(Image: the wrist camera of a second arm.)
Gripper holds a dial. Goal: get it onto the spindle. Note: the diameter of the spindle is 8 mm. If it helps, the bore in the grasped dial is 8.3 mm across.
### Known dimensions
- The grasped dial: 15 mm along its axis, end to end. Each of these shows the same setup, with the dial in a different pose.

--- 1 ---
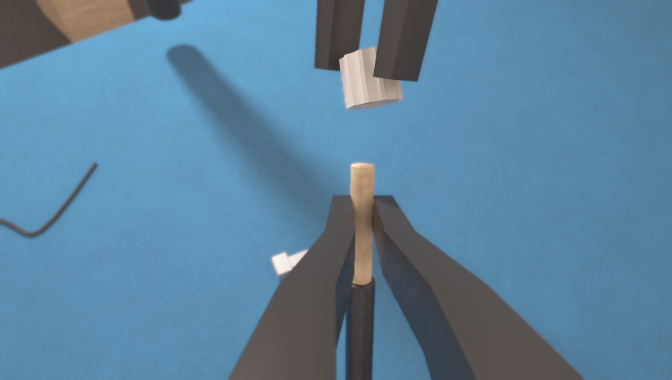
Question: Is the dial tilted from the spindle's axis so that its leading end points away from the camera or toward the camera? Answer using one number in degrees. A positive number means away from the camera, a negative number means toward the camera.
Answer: -7

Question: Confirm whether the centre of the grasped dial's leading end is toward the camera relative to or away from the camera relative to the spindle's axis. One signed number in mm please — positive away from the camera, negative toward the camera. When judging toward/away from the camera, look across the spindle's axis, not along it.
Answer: -2.7

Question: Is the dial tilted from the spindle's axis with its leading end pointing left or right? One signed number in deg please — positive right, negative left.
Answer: 9
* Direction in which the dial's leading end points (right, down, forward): [0.15, 0.98, 0.12]

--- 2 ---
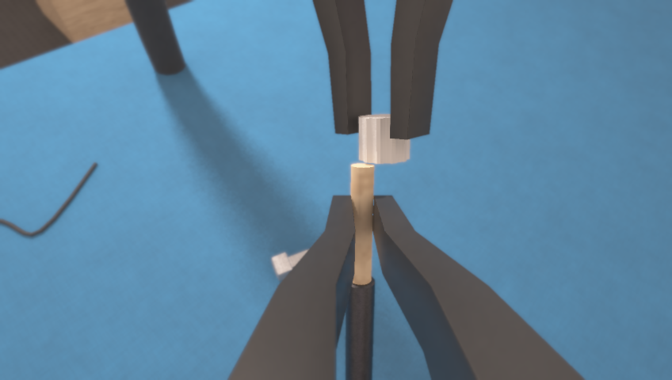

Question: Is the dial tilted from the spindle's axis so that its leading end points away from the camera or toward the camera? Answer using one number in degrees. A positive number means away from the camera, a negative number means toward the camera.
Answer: 2

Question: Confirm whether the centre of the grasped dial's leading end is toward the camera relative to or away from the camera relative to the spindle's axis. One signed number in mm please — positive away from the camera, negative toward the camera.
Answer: 7.5

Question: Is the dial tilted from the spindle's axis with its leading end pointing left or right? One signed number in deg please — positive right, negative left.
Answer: 2
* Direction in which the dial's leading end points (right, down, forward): [0.04, 0.96, 0.29]

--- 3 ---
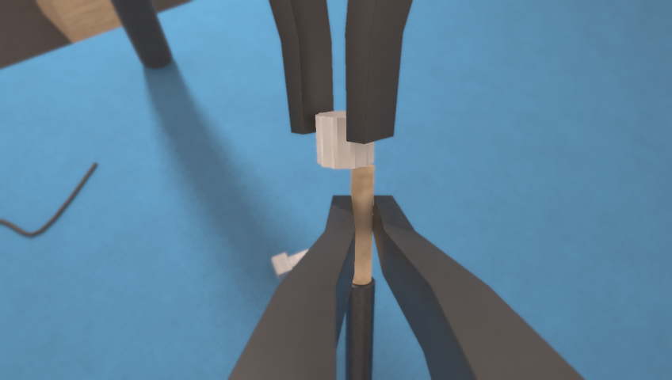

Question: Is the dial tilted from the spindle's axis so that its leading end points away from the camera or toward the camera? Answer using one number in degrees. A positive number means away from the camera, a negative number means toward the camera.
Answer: 5

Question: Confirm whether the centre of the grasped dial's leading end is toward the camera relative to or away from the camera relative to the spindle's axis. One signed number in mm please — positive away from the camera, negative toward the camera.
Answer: -7.0

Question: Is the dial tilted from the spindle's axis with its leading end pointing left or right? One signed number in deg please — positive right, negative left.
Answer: 1
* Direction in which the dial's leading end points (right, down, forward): [0.03, 0.94, 0.33]

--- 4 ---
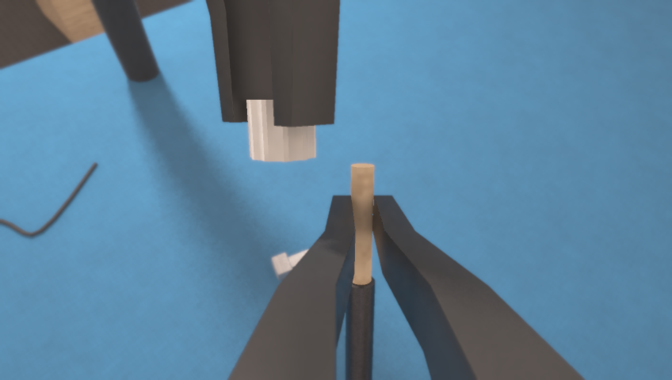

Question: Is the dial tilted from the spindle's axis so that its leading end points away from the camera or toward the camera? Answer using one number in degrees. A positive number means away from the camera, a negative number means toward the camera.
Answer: 0

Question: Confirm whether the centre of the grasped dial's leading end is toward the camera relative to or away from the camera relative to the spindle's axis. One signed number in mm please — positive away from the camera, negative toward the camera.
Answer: -21.1

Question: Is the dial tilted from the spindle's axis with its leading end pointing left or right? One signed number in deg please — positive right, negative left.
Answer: 0
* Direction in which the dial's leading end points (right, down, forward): [0.00, 0.97, 0.25]

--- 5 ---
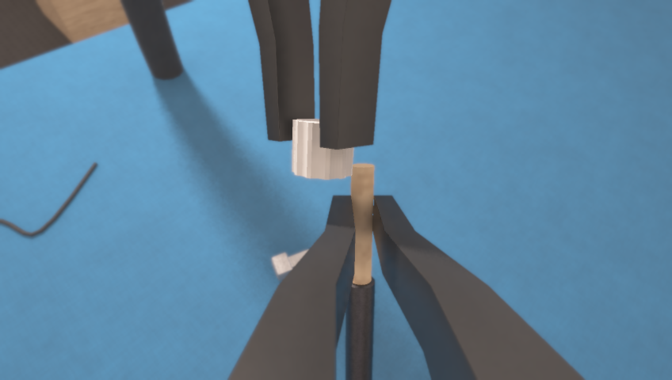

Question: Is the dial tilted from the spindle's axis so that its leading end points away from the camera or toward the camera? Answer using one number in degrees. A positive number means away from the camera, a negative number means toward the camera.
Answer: 1

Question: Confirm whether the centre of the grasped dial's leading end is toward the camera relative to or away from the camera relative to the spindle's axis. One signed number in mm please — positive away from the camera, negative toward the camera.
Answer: -15.3

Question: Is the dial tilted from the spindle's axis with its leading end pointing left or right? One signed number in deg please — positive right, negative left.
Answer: -3
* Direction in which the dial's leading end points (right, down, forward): [-0.05, 0.96, 0.26]

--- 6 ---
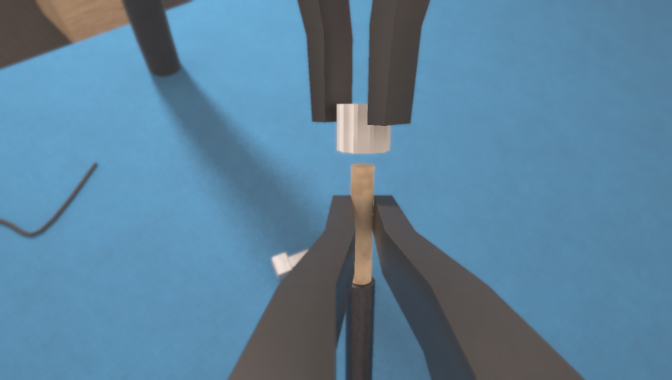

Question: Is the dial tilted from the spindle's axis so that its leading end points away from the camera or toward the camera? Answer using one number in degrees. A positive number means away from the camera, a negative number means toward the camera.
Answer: 0

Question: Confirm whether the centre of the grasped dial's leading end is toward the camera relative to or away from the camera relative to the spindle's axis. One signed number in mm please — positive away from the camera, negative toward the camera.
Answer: 0.0

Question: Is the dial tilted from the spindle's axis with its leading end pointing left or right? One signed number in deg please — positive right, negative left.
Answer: 0
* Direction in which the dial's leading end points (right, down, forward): [0.00, 0.97, 0.25]

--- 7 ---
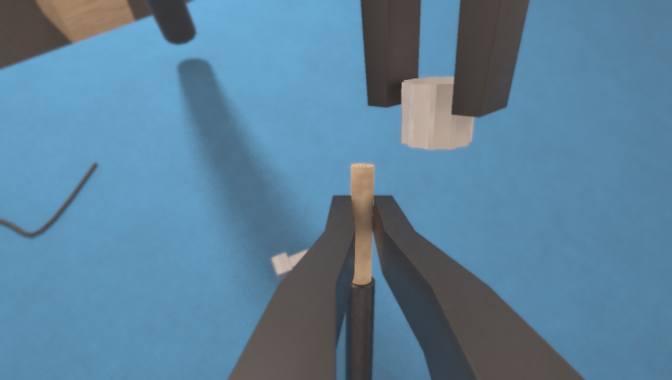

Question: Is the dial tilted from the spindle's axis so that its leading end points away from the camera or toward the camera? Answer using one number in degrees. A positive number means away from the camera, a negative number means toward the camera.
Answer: 9

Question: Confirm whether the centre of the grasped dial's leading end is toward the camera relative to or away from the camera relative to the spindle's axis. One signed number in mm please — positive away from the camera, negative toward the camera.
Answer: -21.6

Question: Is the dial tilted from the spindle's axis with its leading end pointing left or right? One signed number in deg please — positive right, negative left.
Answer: 2
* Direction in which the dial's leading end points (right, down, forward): [0.06, 0.92, 0.39]

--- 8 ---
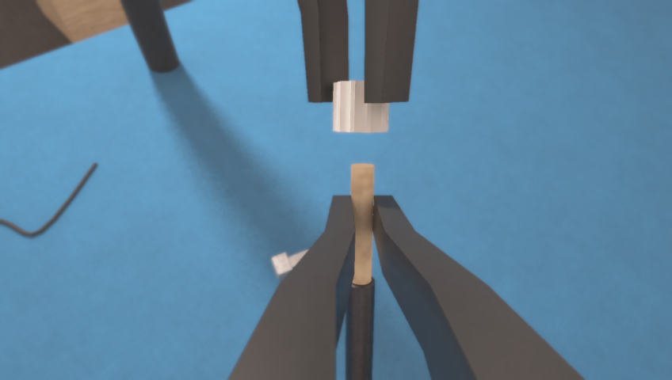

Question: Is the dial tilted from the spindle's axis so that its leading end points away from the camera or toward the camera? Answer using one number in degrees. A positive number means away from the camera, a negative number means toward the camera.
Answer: -2

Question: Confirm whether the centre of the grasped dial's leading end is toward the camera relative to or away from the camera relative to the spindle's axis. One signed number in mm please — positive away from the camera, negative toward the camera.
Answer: -1.4

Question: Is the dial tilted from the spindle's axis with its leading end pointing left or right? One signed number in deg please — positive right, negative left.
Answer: -1
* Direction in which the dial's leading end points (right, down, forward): [-0.01, 0.98, 0.22]
